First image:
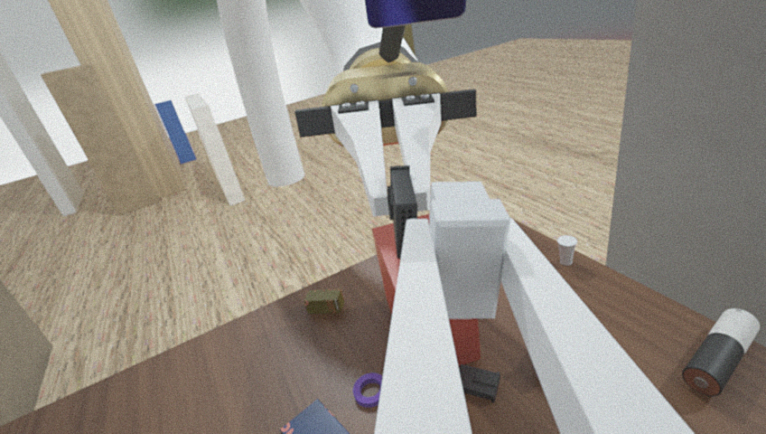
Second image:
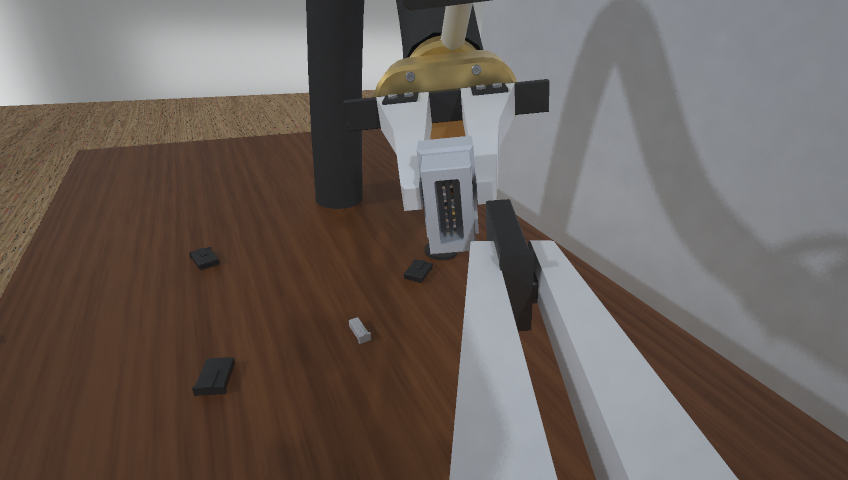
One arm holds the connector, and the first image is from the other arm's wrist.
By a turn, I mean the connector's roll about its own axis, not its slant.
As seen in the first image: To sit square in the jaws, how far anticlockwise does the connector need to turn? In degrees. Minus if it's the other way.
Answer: +4
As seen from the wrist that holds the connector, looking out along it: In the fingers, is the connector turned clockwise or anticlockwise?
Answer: anticlockwise
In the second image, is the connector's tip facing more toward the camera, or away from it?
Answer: away
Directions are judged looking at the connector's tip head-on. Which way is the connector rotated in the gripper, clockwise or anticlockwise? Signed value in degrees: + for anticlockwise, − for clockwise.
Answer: -4
